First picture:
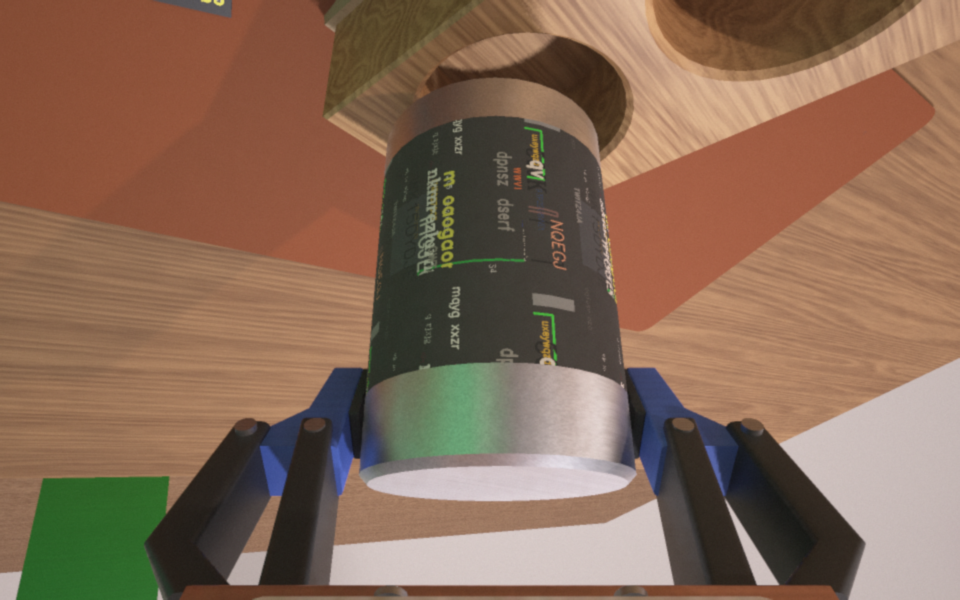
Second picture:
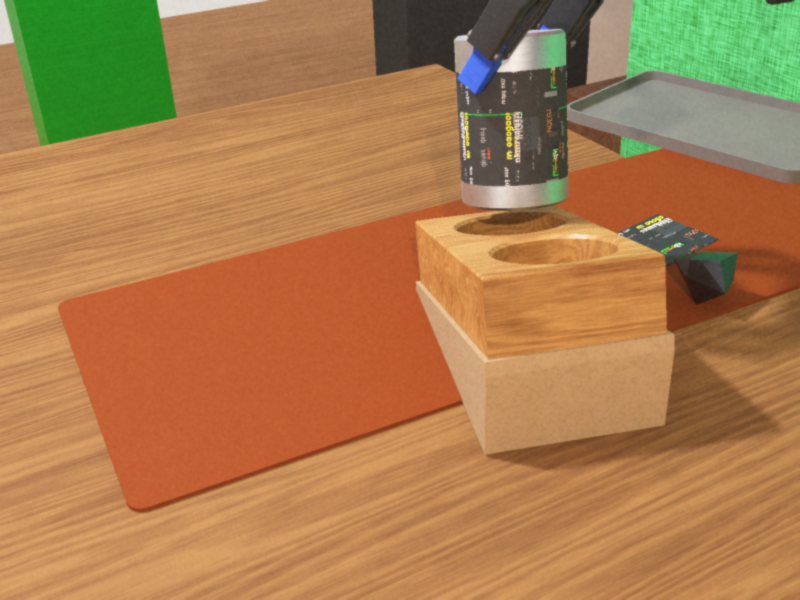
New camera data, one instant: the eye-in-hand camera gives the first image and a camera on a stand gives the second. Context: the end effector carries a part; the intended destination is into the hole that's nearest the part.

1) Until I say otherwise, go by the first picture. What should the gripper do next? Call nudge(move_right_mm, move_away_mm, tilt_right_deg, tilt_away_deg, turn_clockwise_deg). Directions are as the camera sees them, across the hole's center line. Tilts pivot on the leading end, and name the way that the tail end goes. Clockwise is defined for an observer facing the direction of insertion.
nudge(9.2, 0.3, -1, 2, 0)
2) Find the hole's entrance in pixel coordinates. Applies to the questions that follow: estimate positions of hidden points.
(520, 123)
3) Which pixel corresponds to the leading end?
(491, 154)
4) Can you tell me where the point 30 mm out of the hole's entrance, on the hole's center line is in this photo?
(522, 202)
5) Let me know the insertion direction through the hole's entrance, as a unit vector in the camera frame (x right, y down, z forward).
[0.01, -0.92, 0.39]
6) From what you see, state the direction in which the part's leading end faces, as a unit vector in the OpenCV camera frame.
[0.00, -0.91, 0.42]
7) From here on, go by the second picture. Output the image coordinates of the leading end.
(515, 200)
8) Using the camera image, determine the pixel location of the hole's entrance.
(510, 223)
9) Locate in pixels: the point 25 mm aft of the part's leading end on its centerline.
(513, 160)
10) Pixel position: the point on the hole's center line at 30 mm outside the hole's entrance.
(507, 174)
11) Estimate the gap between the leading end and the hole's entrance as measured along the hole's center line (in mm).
12.2
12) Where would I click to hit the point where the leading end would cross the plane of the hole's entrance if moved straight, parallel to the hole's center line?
(516, 220)
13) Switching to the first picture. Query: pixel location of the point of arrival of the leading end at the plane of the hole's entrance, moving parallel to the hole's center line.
(492, 123)
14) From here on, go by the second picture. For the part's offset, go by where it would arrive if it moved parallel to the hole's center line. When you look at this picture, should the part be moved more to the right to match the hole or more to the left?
left
